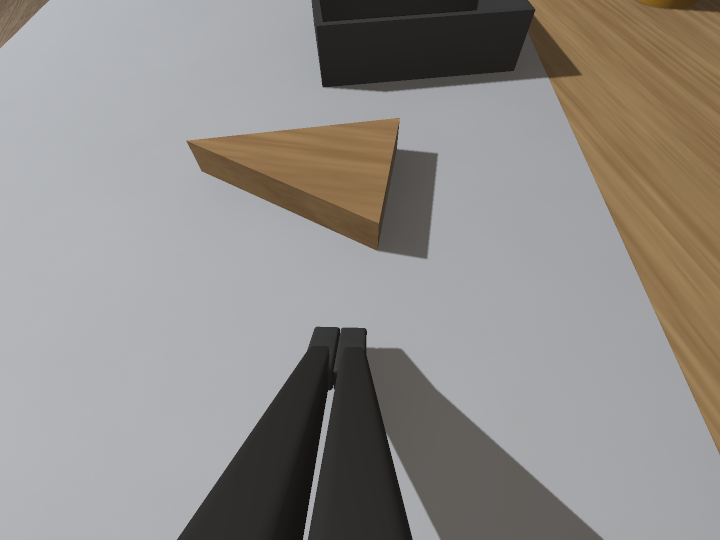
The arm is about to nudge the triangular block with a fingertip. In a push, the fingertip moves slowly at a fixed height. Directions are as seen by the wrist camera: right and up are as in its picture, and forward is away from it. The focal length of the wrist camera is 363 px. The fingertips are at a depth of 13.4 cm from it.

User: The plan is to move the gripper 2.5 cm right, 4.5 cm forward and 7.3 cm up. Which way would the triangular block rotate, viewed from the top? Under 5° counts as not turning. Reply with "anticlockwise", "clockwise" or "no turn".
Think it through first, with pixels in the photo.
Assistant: The push goes from (340, 336) to (395, 172).
In the photo, it goes mostly up.
The center of mass is at (321, 172).
The push's line passes right of the center of mass.
Pushing up, right of the center of mass, turns it counterclockwise.
Answer: anticlockwise

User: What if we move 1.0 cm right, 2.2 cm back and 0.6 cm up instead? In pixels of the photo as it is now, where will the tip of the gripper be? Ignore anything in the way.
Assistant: (369, 331)
